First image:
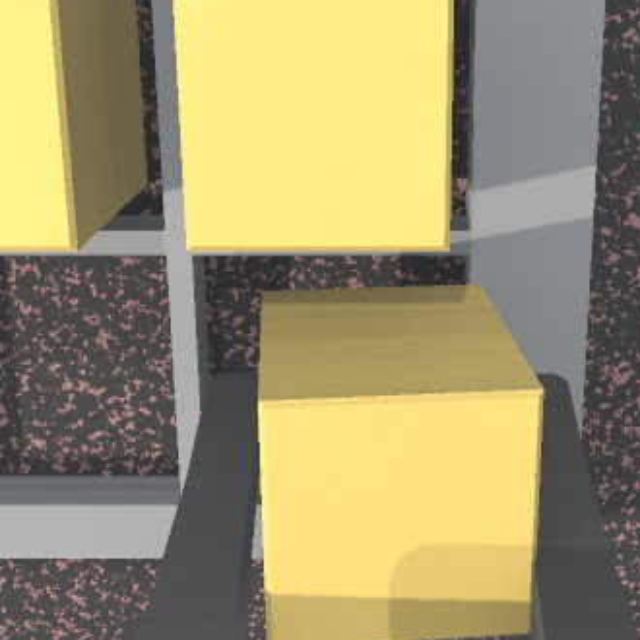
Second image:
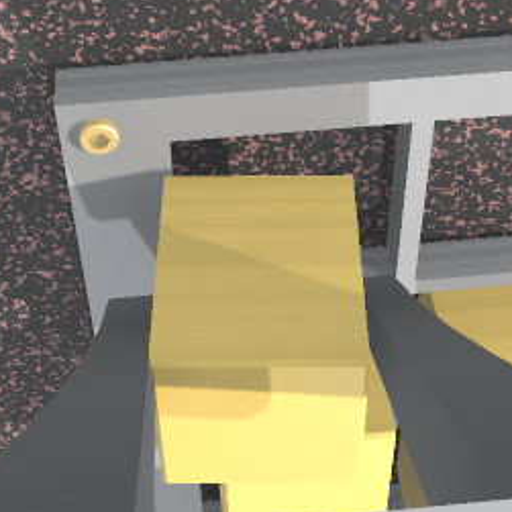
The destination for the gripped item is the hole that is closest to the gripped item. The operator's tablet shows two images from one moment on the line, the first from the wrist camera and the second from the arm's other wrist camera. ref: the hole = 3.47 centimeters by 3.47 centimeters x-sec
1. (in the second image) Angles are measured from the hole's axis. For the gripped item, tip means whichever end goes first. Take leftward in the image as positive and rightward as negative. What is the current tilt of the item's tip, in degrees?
-6°

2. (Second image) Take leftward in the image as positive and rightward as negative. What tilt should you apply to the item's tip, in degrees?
6°

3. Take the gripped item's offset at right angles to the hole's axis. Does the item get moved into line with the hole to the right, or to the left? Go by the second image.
right

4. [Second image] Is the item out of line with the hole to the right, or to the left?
left

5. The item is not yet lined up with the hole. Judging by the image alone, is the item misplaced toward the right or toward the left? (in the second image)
Toward the left
